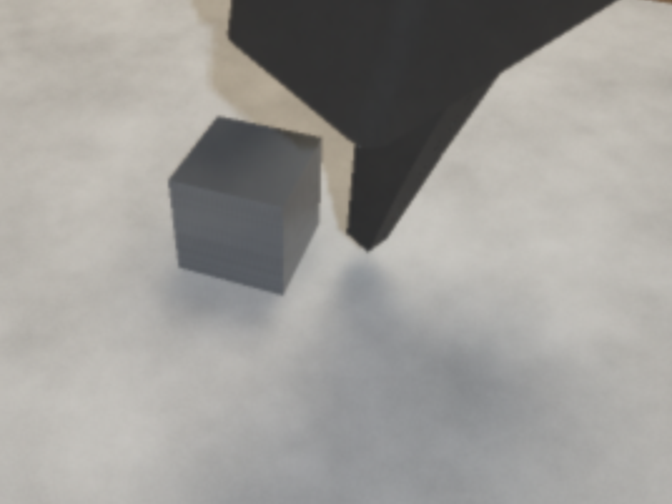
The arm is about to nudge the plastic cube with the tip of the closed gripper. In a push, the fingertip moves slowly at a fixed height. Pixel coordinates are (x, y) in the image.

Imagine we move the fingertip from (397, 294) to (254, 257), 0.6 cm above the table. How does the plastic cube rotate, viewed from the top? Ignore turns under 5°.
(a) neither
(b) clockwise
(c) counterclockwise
b
